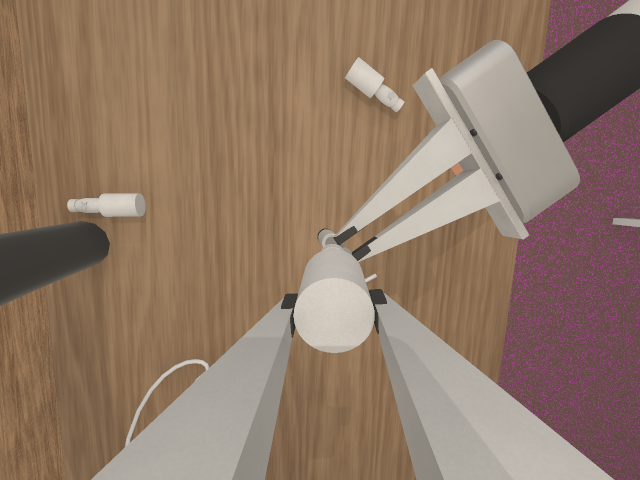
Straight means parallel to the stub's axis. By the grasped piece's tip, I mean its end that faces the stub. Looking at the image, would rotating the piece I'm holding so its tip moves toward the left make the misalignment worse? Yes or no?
No
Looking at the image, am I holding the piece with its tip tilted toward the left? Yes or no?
No
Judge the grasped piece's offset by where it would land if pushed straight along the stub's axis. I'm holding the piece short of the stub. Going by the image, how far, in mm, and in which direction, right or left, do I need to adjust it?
7.7 mm, right
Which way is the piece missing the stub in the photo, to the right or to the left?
It's missing it to the left.
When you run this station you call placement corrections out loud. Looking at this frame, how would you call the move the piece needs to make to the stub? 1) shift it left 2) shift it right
2
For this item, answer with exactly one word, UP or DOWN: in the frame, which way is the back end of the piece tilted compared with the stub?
DOWN
